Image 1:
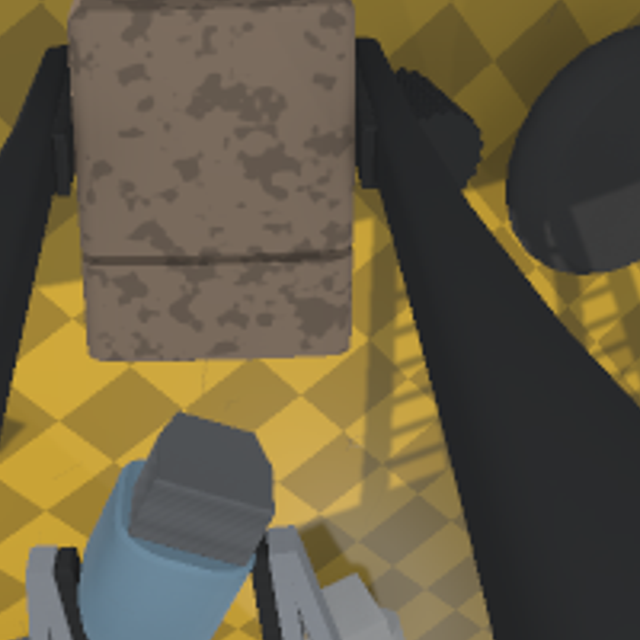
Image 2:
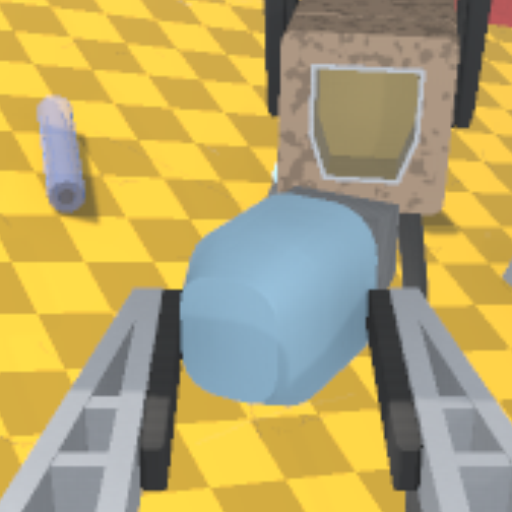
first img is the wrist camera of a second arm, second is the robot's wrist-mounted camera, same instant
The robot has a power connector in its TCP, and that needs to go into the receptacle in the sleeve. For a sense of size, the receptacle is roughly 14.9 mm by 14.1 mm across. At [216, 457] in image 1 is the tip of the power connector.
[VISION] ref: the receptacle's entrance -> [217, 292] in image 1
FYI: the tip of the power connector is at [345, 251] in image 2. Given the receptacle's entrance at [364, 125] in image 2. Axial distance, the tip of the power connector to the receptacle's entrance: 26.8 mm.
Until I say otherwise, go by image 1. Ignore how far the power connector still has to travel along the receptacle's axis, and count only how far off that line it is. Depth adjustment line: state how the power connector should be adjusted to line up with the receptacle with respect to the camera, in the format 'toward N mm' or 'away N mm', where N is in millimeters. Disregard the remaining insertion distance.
toward 7.6 mm
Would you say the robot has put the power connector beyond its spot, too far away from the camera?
Yes
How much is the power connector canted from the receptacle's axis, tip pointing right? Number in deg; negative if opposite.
22
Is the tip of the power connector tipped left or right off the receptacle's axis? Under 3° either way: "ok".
right
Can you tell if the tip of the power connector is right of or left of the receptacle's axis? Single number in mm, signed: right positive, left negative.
-0.5
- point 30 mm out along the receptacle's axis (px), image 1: [222, 520]
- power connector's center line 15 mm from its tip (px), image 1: [170, 547]
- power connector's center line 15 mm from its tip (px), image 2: [289, 294]
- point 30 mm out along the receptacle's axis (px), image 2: [351, 201]
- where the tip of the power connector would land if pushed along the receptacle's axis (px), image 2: [357, 178]
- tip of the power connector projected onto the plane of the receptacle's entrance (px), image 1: [212, 256]
